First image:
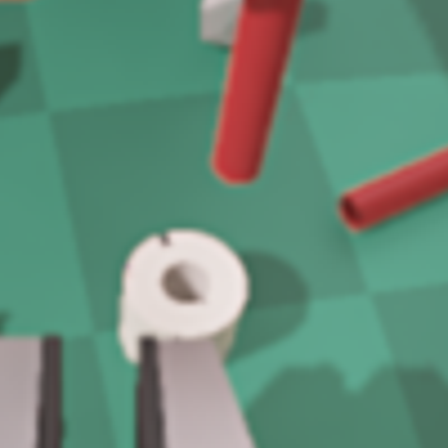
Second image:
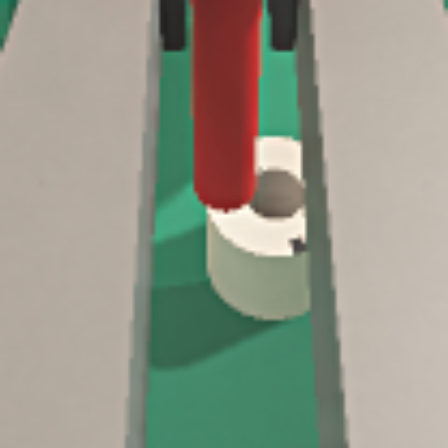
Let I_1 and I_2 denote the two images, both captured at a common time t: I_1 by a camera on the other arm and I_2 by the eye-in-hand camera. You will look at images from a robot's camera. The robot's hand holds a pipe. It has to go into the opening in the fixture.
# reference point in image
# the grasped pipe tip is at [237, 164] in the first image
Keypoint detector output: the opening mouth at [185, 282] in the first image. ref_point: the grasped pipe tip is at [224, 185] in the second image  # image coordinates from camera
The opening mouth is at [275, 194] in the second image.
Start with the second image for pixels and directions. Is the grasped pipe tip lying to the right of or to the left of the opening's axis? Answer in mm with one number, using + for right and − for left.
-6.5

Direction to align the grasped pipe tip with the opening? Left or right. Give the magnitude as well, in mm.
right, 6.5 mm

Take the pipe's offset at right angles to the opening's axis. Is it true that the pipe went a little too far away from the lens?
No

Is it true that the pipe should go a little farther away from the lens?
Yes

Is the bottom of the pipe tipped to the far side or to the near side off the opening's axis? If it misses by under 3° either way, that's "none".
none

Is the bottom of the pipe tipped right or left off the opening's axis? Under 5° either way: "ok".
ok

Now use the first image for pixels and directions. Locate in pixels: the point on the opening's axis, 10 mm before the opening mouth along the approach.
[191, 248]

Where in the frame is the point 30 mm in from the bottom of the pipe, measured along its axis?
[267, 23]

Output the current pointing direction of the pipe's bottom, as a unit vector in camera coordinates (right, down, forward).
[-0.01, 0.41, 0.91]

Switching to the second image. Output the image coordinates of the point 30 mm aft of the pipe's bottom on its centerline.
[226, 21]

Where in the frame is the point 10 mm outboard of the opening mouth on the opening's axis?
[277, 150]

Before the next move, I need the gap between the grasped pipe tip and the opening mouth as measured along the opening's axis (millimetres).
17.2 mm

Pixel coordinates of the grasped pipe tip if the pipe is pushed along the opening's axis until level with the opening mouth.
[223, 261]

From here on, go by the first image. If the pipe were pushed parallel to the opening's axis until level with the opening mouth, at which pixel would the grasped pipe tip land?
[223, 228]
